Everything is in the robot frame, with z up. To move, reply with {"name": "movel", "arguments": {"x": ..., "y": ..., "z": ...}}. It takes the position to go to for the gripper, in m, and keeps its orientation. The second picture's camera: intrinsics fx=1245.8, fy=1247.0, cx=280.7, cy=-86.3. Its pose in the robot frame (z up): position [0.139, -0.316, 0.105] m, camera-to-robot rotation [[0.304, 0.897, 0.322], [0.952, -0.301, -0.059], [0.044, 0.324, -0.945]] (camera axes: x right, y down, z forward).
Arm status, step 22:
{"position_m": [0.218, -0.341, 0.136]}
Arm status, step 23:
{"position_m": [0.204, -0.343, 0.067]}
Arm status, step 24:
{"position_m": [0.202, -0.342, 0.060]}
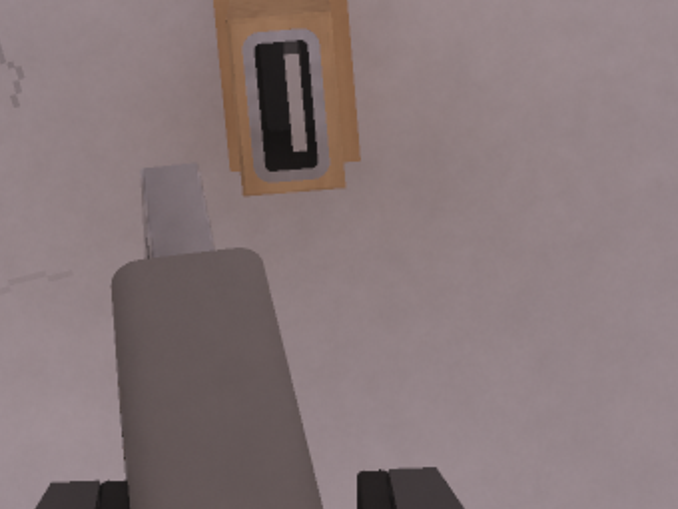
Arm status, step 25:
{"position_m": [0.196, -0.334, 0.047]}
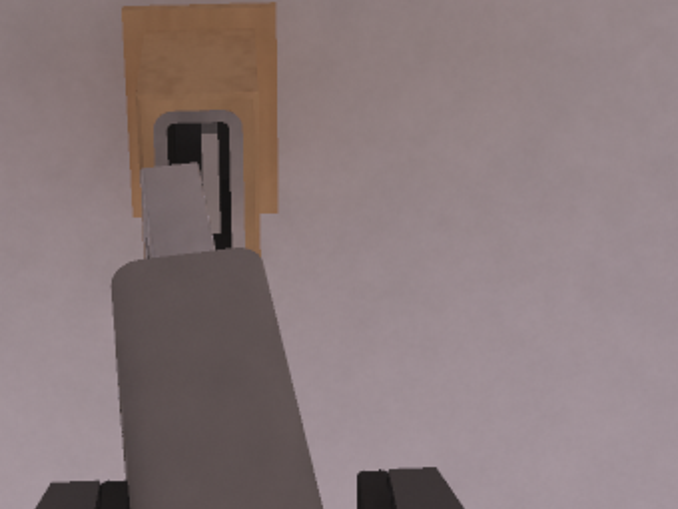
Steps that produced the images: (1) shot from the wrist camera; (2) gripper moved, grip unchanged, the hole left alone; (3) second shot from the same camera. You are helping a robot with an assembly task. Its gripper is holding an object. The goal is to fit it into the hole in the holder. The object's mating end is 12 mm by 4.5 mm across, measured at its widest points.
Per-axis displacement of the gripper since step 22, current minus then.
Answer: [-0.022, 0.007, -0.089]
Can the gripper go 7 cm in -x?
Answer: {"name": "movel", "arguments": {"x": 0.126, "y": -0.334, "z": 0.047}}
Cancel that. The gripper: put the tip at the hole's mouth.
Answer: {"name": "movel", "arguments": {"x": 0.197, "y": -0.332, "z": 0.041}}
